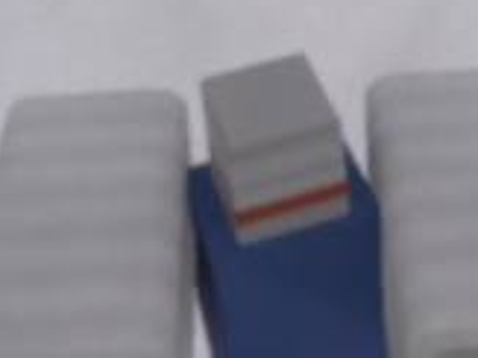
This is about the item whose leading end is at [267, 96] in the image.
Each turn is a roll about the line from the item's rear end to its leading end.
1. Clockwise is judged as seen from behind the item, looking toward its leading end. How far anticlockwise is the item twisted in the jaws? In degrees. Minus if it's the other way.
-15

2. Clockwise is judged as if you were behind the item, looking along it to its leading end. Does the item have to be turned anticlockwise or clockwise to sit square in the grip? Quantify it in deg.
anticlockwise, 15 degrees

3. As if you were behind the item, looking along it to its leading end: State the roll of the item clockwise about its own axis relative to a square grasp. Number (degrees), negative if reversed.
+15
